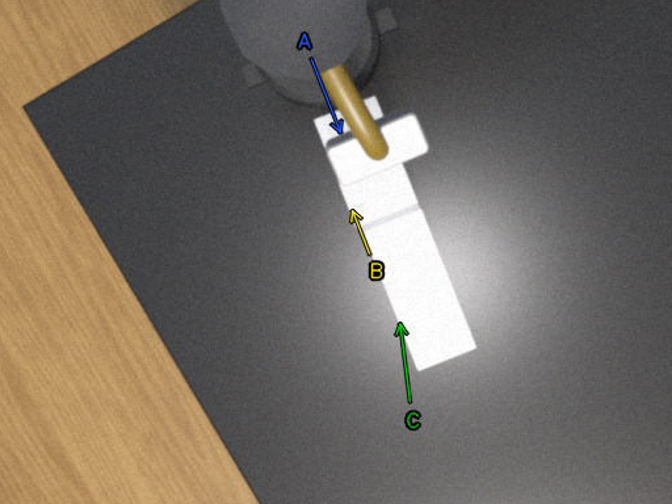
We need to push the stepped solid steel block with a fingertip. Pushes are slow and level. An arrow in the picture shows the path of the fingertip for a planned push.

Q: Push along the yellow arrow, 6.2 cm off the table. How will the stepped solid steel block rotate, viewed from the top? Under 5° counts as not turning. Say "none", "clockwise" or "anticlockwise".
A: clockwise
